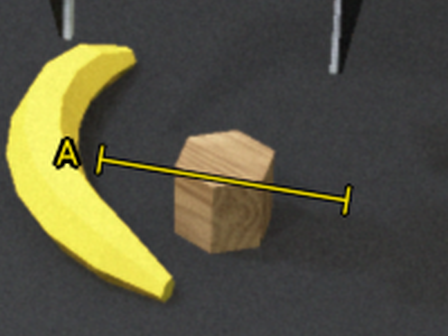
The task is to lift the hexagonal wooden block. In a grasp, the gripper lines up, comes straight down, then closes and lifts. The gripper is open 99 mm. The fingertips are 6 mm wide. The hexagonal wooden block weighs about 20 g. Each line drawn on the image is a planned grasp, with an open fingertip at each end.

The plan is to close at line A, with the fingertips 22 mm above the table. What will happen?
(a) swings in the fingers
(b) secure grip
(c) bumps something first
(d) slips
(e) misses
b
